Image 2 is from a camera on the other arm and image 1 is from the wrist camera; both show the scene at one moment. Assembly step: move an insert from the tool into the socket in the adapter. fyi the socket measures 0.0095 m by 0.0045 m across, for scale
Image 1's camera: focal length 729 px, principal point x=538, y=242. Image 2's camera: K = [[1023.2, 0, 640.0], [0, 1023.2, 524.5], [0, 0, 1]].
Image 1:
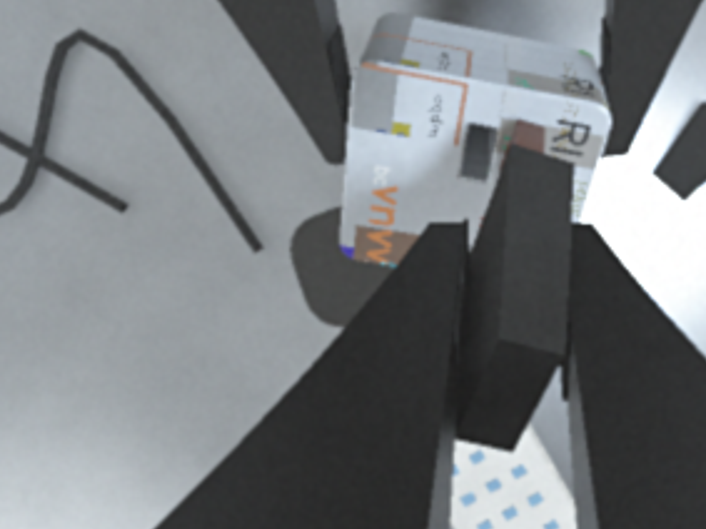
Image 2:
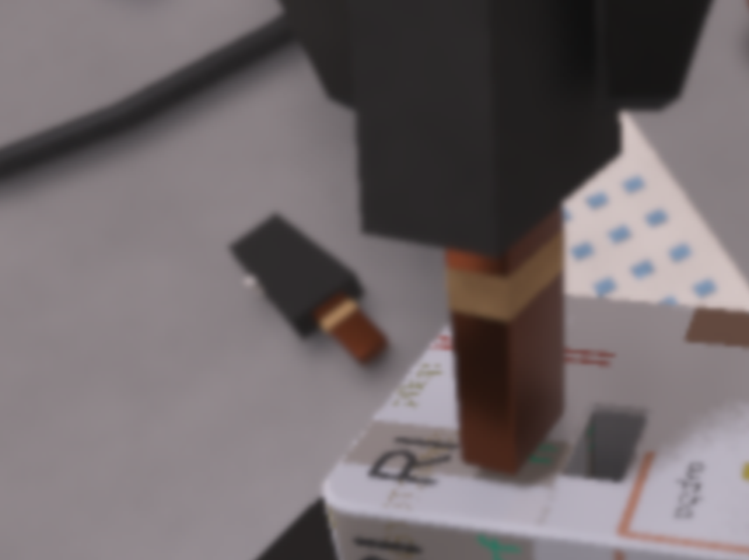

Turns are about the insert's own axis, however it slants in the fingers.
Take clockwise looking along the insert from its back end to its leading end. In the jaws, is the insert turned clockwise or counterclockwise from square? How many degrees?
18° clockwise
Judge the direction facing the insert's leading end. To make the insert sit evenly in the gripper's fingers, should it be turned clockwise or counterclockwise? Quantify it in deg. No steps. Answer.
18° clockwise
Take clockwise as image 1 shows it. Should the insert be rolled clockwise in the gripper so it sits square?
No
